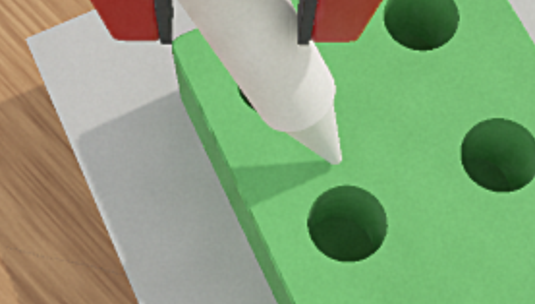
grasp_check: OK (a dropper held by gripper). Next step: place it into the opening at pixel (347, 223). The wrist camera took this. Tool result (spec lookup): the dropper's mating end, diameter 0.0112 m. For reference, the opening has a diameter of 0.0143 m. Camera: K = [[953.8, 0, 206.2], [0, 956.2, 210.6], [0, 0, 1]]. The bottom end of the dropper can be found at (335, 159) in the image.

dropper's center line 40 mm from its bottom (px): (257, 35)
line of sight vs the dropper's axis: 32 deg
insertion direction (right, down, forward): [0.05, 0.28, 0.96]
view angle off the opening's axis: 16 deg
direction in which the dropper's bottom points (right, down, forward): [0.40, 0.41, 0.82]
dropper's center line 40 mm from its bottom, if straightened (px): (358, 64)
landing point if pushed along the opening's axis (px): (335, 162)

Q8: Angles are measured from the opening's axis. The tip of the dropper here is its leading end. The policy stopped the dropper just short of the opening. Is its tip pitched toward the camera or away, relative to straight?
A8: Its tip is pitched toward the camera.

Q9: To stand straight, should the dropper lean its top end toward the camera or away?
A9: toward

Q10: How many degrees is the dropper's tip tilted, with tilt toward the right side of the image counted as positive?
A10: 22°

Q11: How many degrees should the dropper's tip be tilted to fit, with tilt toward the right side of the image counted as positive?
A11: -22°

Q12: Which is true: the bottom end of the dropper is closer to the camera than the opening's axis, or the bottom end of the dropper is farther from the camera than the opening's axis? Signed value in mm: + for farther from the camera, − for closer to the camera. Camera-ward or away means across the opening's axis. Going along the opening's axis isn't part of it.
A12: 10.5

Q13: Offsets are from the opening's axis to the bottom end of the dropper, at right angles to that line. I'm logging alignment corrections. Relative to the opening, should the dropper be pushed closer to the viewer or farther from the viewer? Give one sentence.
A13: It should be pushed closer to the viewer.
